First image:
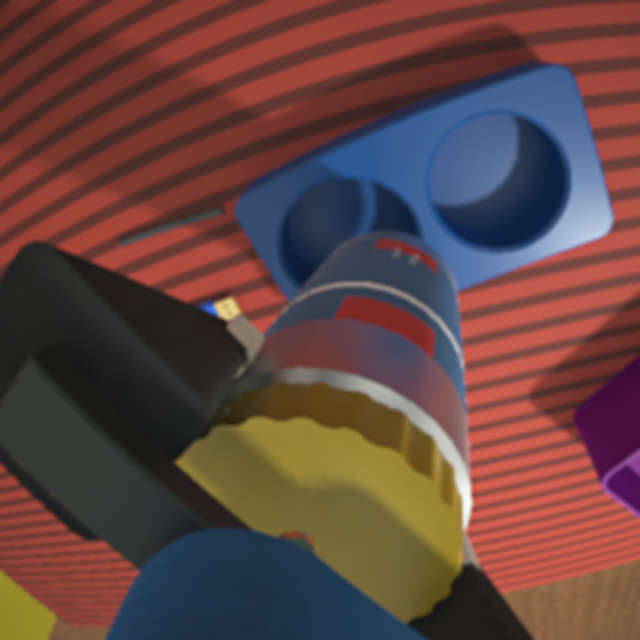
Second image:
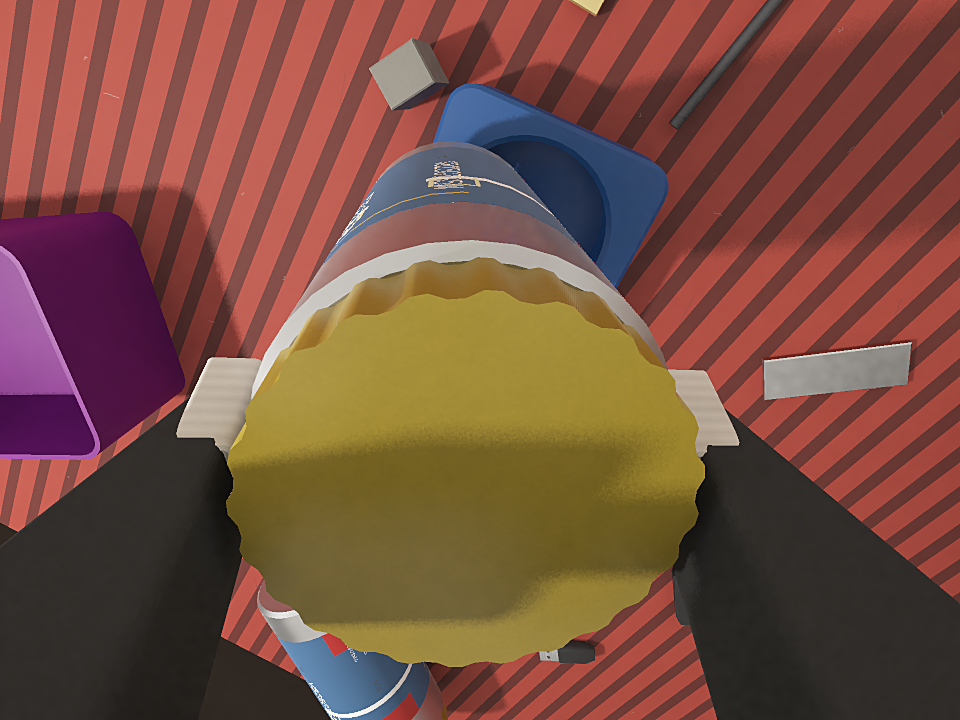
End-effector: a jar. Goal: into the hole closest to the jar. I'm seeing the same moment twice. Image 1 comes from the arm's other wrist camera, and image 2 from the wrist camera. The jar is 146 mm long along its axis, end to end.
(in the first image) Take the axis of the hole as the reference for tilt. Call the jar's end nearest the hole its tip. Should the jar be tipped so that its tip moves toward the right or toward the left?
Its tip should move toward the left.
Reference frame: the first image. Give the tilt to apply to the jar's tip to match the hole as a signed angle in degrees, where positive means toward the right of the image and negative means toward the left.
-8.1°
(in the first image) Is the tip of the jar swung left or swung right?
It's swung right.
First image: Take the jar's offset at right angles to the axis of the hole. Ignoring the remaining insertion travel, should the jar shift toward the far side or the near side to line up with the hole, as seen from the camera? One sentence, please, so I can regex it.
It should shift toward the near side.
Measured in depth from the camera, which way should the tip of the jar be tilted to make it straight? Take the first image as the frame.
Toward the camera
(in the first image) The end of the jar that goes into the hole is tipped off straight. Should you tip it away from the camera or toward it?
toward
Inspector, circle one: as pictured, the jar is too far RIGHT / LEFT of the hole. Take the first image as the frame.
Right
